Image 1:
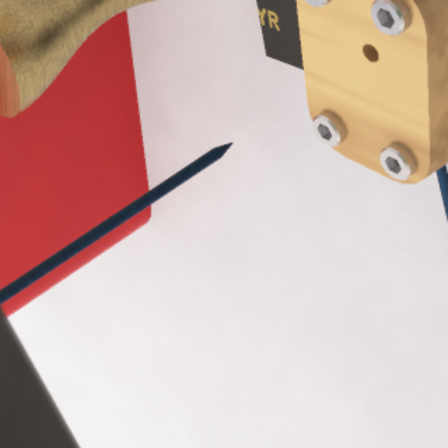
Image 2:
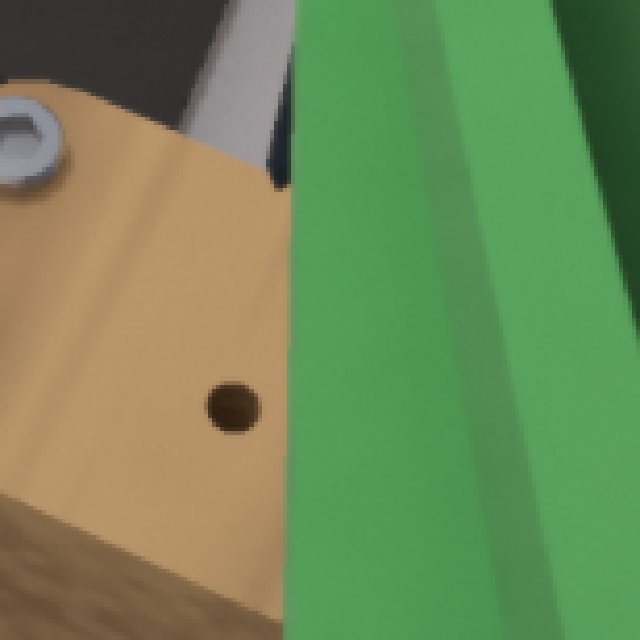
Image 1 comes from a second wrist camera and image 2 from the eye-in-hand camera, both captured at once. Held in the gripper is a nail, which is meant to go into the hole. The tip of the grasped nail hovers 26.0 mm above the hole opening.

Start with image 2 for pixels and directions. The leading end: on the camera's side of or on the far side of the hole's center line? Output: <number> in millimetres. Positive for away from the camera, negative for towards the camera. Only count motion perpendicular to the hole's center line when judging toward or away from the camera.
1.3
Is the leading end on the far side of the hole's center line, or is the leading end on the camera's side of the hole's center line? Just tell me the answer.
Far side
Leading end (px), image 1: (232, 143)
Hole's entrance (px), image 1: (370, 53)
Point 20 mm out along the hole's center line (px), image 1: (268, 121)
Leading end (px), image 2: (278, 190)
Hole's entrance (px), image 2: (233, 407)
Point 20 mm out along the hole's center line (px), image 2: (268, 262)
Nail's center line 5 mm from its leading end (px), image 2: (288, 145)
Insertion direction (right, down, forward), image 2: [0.01, 0.56, 0.83]
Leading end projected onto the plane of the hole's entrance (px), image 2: (232, 386)
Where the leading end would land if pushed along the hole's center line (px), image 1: (364, 53)
